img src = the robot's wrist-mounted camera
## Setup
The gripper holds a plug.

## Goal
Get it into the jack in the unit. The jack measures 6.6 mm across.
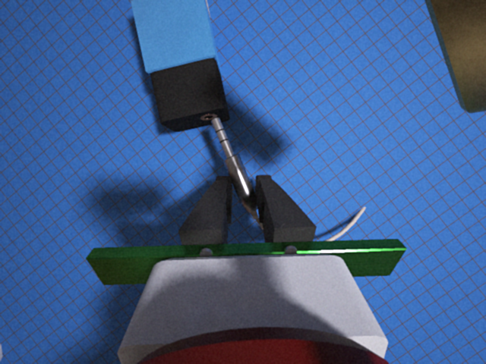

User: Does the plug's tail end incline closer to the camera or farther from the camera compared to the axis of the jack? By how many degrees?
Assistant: 2° closer

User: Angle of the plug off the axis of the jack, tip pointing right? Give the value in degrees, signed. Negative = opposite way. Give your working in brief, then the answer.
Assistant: Tip at [214, 118]
50 mm back along its center line: [242, 184]
If it were straight, that would be at [229, 188]
The difference has a component of 13.3 px right
At about 1.42 px/mm, that's 13.3 / 1.42 = 9.4 mm
Its tail end leans asin(9.4 / 50) = 11° that way, so its tip points left
Final answer: -11

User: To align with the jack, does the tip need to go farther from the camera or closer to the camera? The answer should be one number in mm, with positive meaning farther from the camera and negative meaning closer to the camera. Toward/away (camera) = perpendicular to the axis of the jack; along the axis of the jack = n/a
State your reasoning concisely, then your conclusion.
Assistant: Tip at [214, 118], jack at [208, 117]
Gap along the axis ≈ 4.6 mm
Pushed straight in, it lands at [213, 112]
Its miss has a component of 3.8 px closer to the camera
Scale that way ≈ 0.5 px/mm
Offset = 3.8 / 0.5 = 7.6 mm
Final answer: 7.6

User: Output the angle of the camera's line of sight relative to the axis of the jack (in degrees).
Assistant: 71

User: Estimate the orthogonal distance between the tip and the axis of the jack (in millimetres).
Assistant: 8.7
